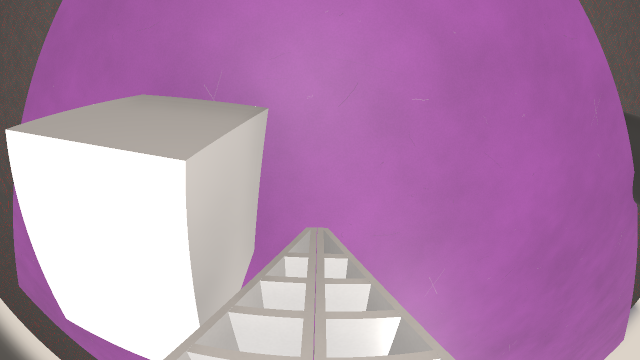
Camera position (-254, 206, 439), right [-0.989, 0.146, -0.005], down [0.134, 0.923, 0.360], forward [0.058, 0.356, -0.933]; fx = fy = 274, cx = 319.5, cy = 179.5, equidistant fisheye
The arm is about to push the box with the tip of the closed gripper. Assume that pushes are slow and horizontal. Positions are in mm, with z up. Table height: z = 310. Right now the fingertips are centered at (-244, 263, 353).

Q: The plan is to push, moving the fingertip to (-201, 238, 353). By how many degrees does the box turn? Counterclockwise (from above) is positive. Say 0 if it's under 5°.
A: 10

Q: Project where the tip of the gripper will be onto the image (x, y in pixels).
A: (192, 195)

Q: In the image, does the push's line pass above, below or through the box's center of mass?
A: Above it
